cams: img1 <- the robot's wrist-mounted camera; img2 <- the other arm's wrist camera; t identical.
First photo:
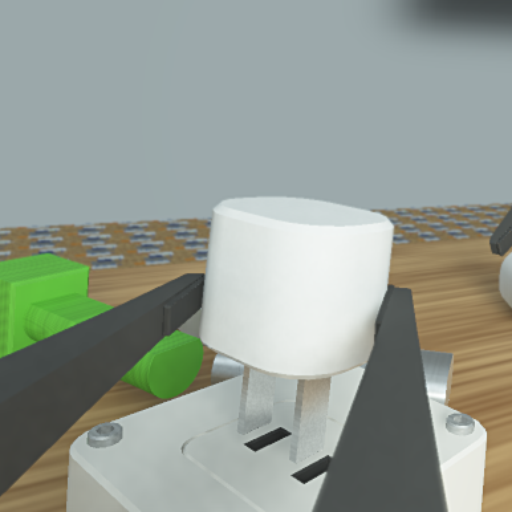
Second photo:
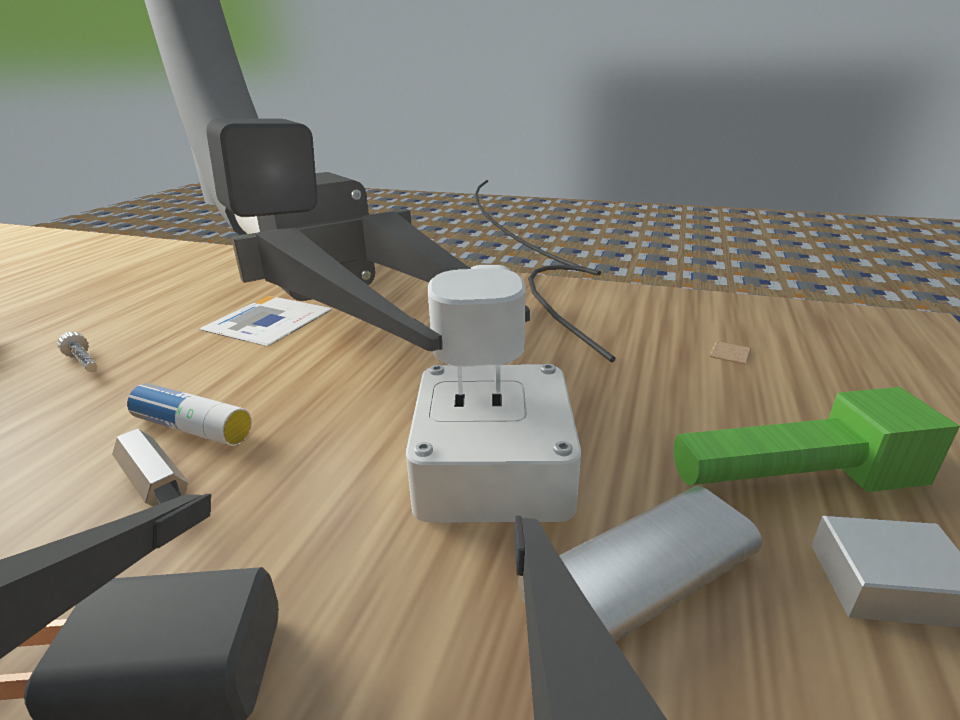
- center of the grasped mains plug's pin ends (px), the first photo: (279, 442)
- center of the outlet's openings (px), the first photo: (291, 453)
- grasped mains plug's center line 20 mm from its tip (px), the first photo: (292, 323)
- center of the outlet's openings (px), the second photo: (478, 400)
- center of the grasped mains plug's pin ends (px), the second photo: (479, 388)
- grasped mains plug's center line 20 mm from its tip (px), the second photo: (477, 338)
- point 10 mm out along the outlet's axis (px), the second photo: (477, 374)
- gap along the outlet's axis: 2.9 mm
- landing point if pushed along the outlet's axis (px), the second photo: (479, 396)
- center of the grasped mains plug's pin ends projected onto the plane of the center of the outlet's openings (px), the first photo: (278, 458)
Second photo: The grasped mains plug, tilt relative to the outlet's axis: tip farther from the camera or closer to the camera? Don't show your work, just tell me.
farther
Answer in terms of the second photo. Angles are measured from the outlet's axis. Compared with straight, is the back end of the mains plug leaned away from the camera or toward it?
Toward the camera
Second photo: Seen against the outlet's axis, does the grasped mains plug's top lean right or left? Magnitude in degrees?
0°
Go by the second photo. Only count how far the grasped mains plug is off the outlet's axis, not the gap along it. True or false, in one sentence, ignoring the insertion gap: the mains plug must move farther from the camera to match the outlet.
False, it must not move farther from the camera.
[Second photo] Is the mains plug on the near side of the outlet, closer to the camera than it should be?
No
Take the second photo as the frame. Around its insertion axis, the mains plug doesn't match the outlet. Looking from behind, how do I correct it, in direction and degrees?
Clockwise by 4°
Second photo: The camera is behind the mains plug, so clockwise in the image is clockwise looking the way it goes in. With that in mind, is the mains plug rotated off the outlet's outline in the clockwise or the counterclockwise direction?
It's rotated off in the counterclockwise direction.
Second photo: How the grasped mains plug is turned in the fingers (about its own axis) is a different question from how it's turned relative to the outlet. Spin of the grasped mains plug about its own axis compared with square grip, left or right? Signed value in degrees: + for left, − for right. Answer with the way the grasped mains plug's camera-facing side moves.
32
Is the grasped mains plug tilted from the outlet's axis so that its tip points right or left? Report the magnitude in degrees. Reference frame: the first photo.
2° left
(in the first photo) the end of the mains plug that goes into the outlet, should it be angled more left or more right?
right
